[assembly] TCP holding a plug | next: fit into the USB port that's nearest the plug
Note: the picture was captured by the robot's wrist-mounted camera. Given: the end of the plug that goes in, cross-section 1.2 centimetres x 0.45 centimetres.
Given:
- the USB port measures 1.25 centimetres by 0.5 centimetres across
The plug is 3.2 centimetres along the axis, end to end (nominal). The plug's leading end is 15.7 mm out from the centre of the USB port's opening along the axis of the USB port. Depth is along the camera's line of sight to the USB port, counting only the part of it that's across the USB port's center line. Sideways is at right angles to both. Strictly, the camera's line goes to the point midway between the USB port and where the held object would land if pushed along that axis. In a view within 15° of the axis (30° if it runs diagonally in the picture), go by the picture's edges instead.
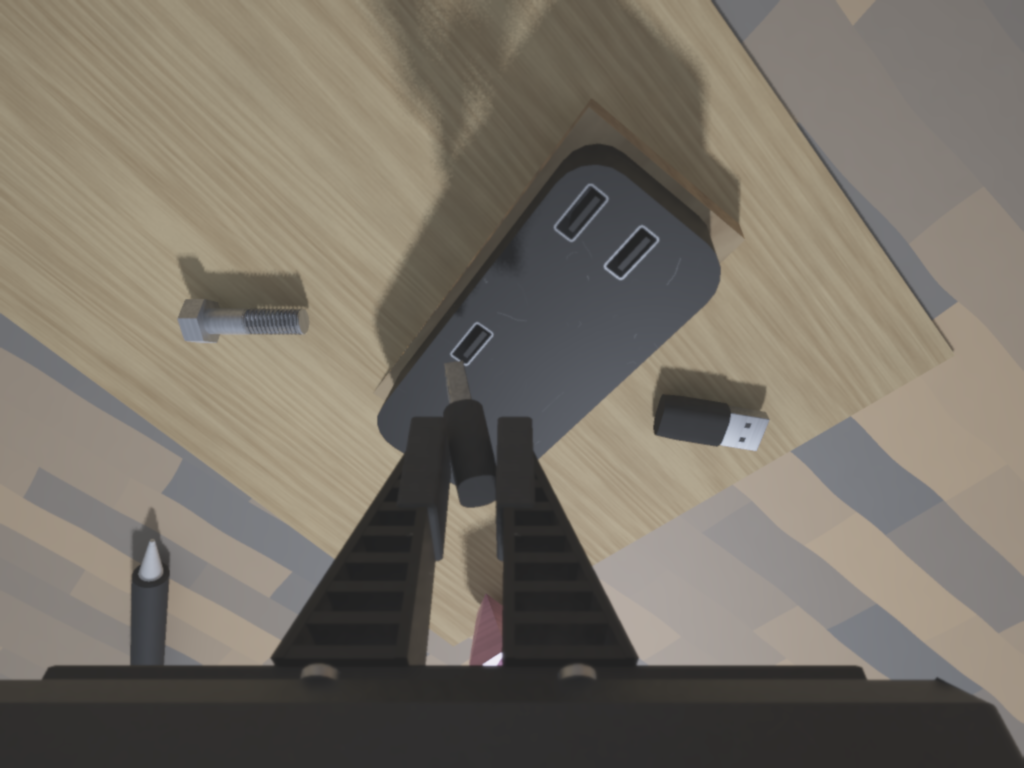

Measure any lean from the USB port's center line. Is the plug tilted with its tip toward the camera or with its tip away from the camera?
It's tilted 10° with its tip toward the camera.
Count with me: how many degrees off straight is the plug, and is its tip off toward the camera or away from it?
10 degrees, toward the camera.
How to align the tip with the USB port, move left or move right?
Right
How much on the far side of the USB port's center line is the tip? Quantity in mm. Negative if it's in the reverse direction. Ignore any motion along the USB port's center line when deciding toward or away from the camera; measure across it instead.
0
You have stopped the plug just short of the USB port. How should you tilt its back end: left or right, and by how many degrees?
Left, 25°
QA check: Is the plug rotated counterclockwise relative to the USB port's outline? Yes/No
Yes
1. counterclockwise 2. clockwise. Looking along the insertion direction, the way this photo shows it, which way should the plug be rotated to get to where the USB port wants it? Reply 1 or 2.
2
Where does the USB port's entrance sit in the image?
[471, 344]
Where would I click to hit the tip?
[455, 377]
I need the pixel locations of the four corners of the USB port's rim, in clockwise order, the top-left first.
[476, 322], [492, 334], [466, 364], [451, 354]
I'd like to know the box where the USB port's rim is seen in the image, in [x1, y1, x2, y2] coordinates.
[451, 322, 492, 364]
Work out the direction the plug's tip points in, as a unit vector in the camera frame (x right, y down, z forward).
[-0.21, -0.76, 0.61]
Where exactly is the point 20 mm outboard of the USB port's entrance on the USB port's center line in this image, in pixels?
[454, 387]
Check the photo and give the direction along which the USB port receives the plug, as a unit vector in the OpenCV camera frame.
[0.14, -0.56, 0.82]
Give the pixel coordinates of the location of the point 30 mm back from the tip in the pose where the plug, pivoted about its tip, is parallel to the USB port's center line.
[422, 458]
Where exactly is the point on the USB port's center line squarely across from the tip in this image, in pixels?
[458, 377]
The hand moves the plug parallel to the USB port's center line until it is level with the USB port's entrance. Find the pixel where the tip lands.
[468, 344]
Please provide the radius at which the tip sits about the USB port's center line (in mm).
1 mm
